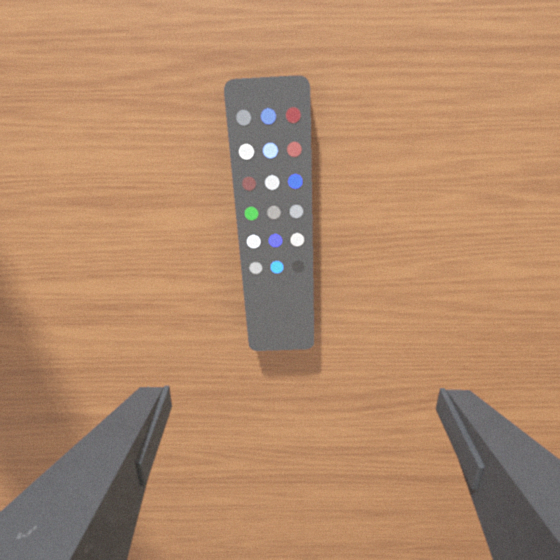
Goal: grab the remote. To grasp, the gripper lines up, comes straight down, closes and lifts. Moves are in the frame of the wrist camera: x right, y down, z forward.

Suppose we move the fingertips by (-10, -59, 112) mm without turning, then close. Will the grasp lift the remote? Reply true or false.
true

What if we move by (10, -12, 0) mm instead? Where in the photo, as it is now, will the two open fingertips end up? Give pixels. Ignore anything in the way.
(204, 353) and (470, 355)

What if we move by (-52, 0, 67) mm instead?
(93, 354) and (265, 356)
